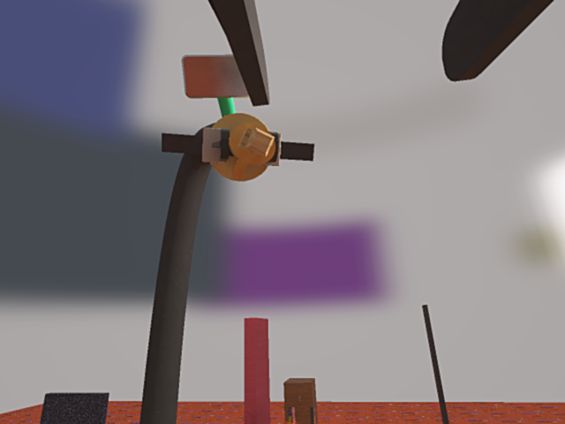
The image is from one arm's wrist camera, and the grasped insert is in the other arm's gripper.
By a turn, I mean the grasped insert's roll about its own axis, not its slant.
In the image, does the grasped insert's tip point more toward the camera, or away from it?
Toward

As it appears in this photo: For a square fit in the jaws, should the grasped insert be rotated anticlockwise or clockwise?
Anticlockwise

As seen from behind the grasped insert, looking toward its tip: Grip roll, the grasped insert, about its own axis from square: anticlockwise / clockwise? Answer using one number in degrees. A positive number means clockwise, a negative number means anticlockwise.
-21

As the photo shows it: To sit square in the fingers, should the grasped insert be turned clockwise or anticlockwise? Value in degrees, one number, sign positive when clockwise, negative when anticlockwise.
-21

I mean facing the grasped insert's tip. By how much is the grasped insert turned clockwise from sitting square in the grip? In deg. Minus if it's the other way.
21
